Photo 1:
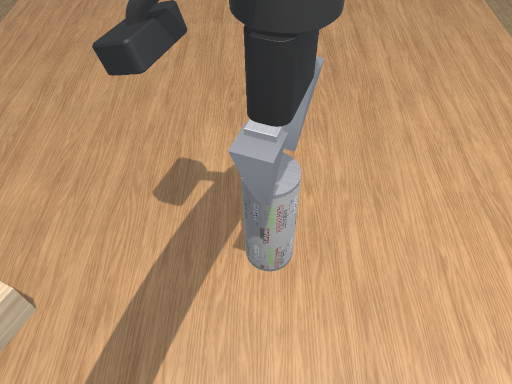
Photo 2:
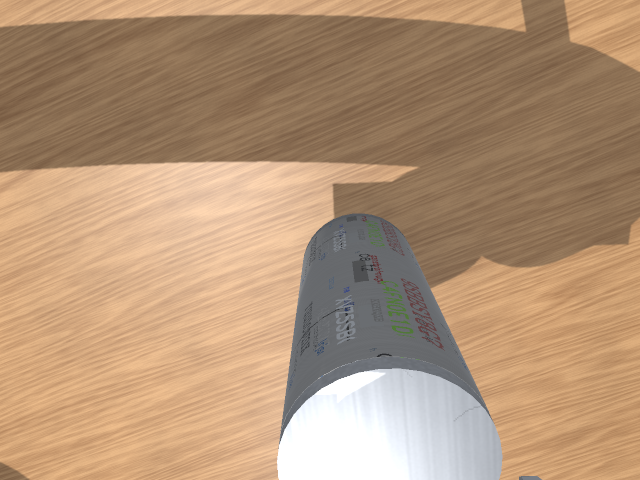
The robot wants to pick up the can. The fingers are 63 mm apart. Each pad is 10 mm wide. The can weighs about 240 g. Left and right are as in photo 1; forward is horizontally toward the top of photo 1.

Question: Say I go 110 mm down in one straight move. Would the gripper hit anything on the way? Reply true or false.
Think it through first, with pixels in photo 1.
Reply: Path of the gripper's tip: (278, 174) to (275, 241)
Height above the table: 134 mm to 24 mm
After 82 mm, the body of the gripper hits the can at (257, 193).
Answer: true
